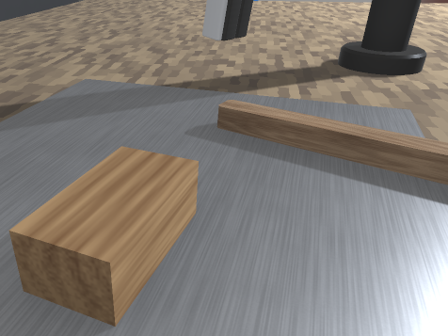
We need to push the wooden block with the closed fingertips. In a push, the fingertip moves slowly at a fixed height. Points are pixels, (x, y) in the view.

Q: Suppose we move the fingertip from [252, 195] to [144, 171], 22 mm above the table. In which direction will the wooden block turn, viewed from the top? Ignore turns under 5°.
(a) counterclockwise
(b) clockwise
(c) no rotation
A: a
